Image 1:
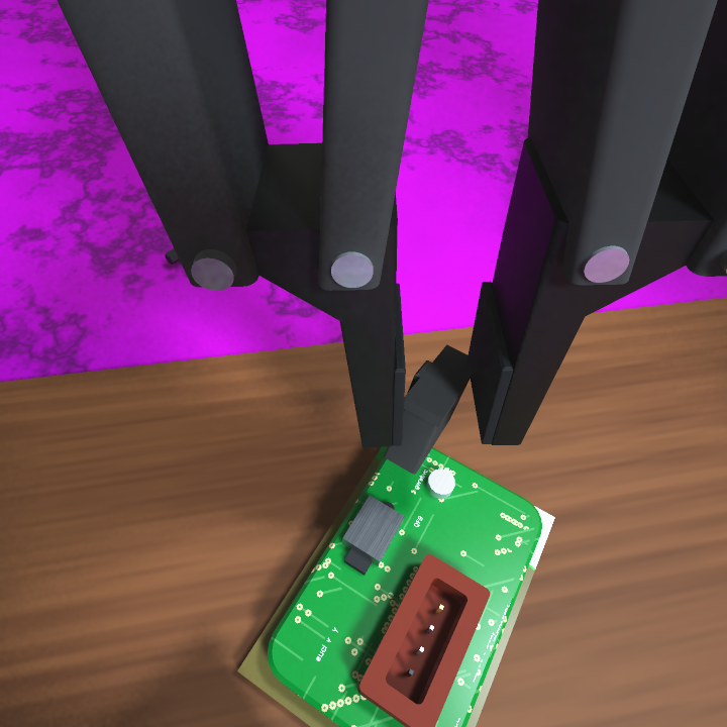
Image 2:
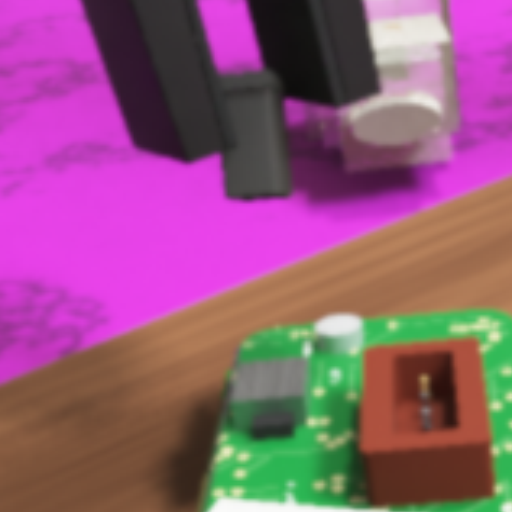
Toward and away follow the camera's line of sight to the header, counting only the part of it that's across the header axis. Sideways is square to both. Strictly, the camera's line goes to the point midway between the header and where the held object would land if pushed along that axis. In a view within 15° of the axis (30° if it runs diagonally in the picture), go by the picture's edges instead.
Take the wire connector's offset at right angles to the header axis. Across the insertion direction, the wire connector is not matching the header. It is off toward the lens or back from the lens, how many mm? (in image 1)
Back from the lens, 27 mm.
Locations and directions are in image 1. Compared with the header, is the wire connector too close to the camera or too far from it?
Too far
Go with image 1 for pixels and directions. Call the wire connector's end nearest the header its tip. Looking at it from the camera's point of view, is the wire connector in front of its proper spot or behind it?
behind
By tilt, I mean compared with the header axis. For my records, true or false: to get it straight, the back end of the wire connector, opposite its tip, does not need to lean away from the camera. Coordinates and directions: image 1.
True
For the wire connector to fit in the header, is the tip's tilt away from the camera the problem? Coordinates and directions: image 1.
No
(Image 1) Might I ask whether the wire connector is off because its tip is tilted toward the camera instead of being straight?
Yes
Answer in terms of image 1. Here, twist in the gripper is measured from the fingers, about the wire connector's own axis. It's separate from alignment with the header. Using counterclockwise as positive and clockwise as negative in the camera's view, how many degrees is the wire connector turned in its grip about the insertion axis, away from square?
-27.8°
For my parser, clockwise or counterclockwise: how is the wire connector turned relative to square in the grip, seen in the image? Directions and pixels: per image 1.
clockwise
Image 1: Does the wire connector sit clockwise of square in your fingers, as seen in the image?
Yes
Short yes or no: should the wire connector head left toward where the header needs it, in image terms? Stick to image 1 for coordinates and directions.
No
